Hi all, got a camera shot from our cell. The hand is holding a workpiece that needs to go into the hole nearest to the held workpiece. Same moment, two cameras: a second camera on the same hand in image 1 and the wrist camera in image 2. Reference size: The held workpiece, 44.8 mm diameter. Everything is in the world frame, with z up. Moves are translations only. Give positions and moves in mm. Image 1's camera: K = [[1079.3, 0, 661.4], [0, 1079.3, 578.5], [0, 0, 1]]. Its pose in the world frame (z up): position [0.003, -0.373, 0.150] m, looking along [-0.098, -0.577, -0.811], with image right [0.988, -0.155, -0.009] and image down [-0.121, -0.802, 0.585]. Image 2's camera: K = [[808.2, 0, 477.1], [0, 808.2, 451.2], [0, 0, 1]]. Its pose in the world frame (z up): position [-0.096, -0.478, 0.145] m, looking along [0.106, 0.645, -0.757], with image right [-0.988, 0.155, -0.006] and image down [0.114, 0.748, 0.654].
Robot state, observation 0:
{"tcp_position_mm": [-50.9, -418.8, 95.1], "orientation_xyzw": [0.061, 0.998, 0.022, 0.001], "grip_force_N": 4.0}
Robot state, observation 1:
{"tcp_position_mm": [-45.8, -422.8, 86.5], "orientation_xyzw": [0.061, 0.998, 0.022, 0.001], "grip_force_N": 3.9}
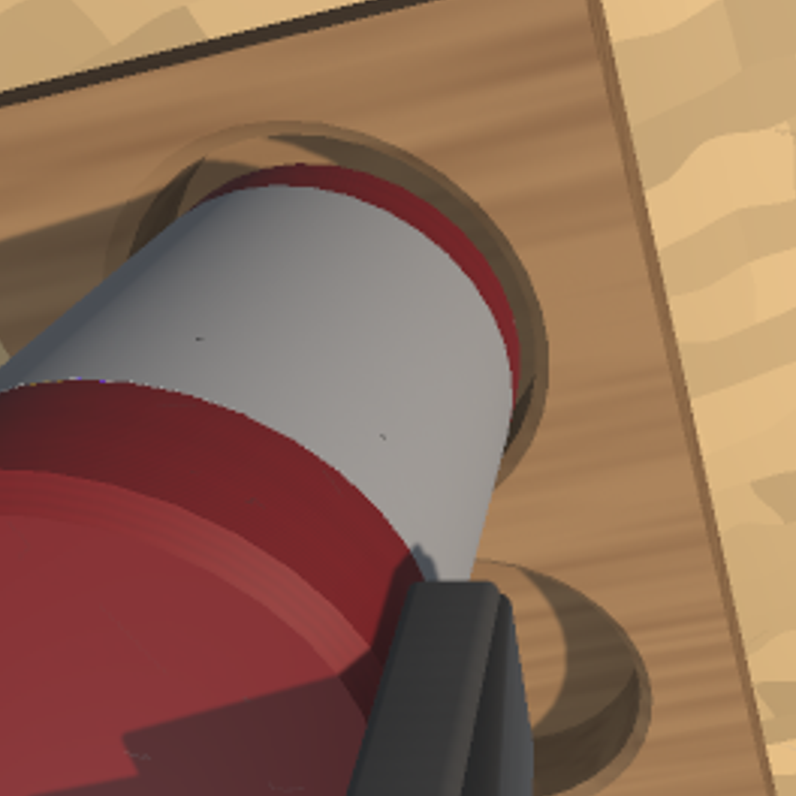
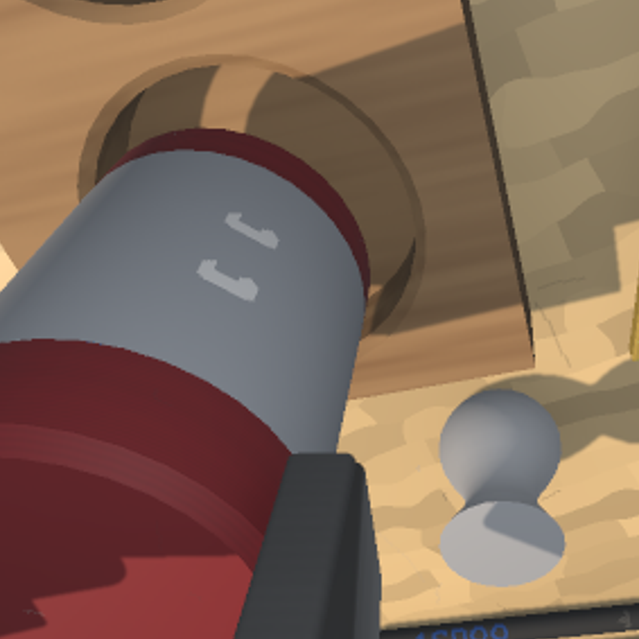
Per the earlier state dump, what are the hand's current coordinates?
[-45.8, -422.8, 86.5]
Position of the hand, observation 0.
[-50.9, -418.8, 95.1]
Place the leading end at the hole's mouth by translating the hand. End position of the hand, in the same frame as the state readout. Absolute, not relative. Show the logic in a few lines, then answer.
Now at [-45.8, -422.8, 86.5]
Move by [-3.4, -2.1, -3.0]
x: -45.8 - 3.4 = -49.2
y: -422.8 - 2.1 = -424.9
z: 86.5 - 3.0 = 83.5
Final answer: [-49.2, -424.9, 83.5]
